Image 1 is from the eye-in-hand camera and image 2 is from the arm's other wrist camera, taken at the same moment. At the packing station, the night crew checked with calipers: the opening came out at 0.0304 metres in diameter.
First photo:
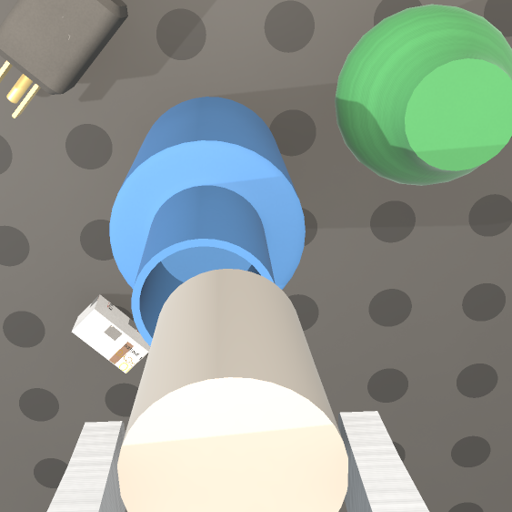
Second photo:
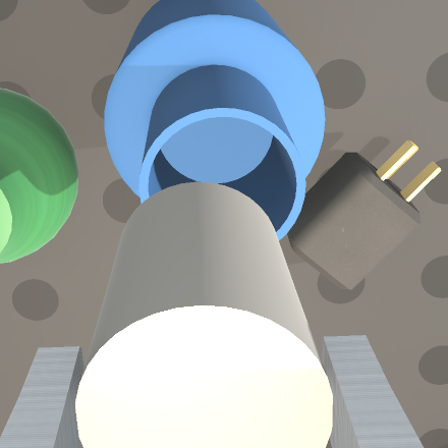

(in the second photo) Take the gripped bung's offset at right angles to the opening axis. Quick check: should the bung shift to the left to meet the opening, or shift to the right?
It should shift to the right.
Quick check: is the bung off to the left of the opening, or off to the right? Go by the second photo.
It's off to the left.
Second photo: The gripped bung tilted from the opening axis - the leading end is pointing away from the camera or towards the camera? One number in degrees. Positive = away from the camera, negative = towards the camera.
-2
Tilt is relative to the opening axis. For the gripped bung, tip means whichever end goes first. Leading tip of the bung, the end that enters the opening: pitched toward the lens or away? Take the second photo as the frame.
Toward the lens
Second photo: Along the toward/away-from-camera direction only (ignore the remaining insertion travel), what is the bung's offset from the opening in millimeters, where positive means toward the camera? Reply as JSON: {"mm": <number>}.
{"mm": -4.2}
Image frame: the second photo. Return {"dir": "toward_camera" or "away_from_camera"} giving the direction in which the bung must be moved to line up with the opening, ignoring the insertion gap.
{"dir": "toward_camera"}
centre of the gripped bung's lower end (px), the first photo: (228, 334)
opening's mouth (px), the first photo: (204, 306)
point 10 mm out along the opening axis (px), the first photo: (203, 329)
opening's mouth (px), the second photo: (222, 187)
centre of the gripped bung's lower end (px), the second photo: (198, 255)
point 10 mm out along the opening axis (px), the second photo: (224, 209)
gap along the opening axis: 19.0 mm
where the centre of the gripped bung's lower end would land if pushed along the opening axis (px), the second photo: (197, 208)
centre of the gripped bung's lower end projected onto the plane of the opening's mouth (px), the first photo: (226, 288)
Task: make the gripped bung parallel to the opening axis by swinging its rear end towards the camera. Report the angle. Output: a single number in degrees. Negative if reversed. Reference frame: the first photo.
-2
